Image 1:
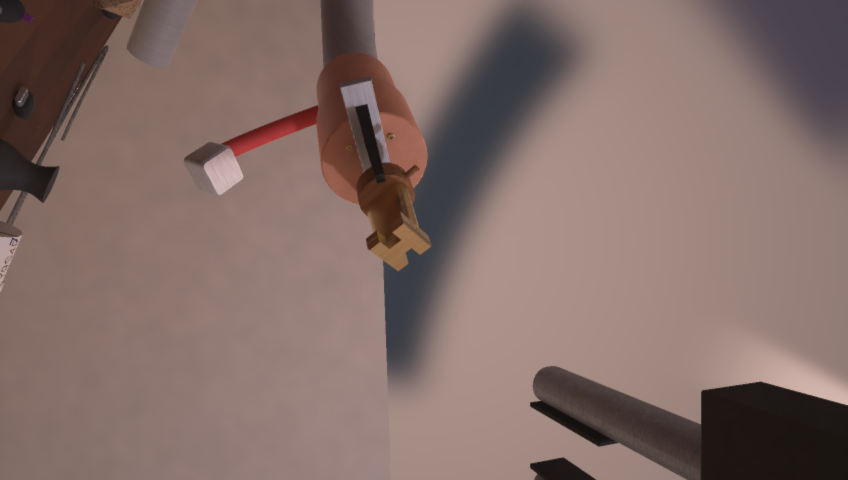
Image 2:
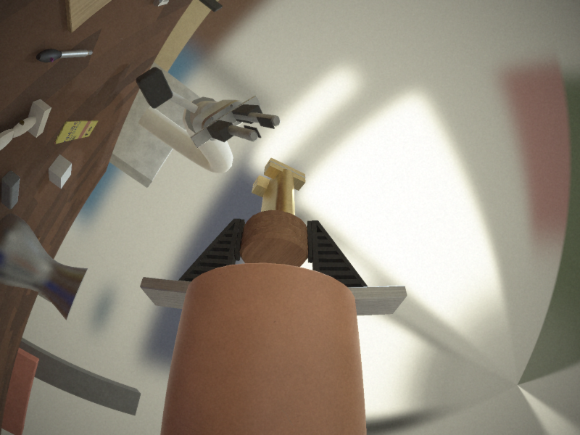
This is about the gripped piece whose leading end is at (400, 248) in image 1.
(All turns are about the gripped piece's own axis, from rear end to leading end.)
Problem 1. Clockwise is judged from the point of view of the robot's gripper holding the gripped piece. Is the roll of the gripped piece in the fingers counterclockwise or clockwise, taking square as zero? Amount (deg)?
30° clockwise
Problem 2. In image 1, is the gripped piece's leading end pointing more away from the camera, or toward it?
Toward
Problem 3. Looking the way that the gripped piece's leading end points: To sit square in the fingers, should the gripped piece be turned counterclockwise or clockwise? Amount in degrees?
30° counterclockwise
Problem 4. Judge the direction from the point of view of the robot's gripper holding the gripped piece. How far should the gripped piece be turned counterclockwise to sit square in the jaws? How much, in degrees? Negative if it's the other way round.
+30
